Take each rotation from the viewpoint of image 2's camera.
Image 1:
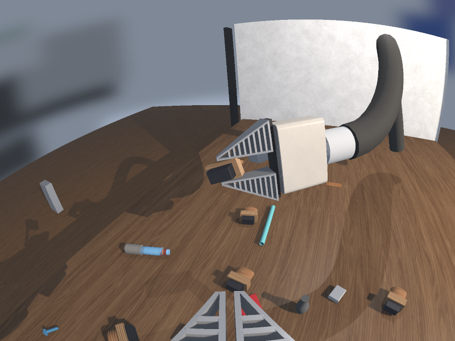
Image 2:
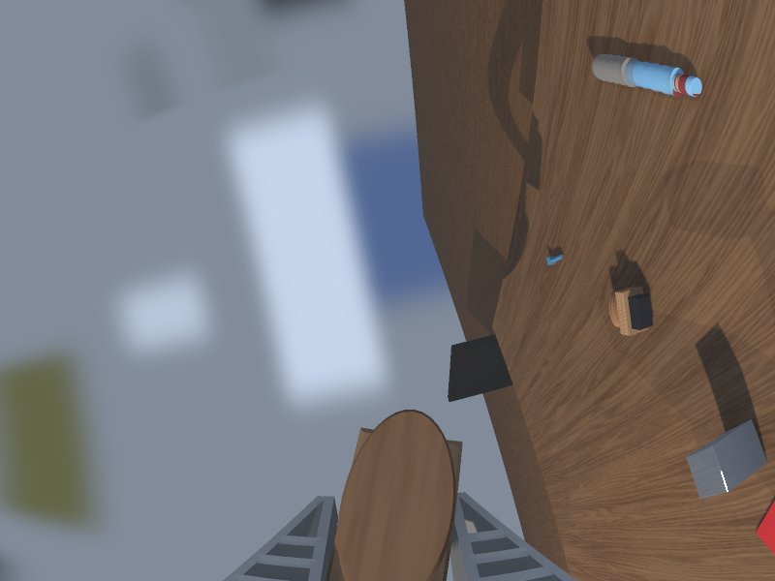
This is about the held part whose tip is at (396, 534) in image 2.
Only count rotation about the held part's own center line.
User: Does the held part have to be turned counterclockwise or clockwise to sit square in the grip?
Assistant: counterclockwise
